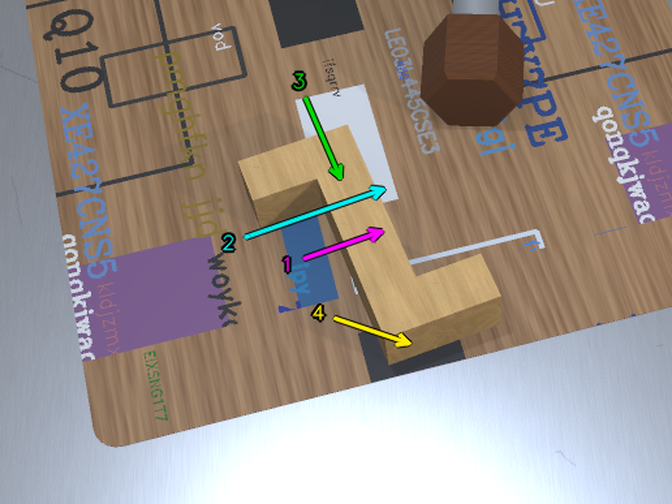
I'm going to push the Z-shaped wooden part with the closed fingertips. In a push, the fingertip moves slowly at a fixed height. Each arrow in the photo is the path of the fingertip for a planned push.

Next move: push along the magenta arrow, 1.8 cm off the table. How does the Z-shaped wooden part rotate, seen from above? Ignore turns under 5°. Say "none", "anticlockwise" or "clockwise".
none
